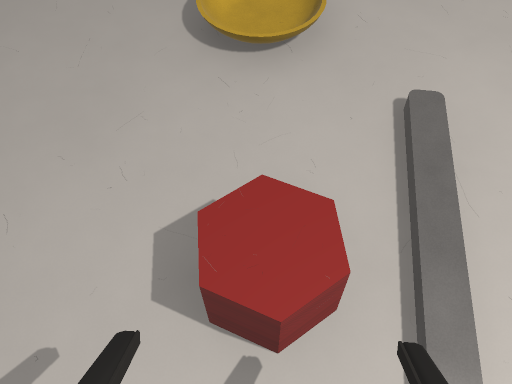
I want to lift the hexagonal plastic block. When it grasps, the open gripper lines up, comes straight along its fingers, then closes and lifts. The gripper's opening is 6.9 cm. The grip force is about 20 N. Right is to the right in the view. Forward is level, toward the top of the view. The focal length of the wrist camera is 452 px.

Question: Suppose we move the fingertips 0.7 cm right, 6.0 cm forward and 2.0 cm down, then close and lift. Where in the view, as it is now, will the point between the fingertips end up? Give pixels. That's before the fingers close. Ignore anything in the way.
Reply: (281, 198)

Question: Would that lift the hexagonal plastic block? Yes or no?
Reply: No

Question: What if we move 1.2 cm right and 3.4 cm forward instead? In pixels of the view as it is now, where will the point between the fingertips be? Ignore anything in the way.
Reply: (304, 232)

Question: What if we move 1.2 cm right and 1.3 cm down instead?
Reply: (309, 355)

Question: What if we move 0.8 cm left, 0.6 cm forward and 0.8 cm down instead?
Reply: (237, 327)

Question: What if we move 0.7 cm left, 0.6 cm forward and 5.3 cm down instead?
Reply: (246, 367)

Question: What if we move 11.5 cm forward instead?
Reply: (263, 61)

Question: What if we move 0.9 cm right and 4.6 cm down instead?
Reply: (290, 381)

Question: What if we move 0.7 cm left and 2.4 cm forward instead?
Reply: (243, 260)
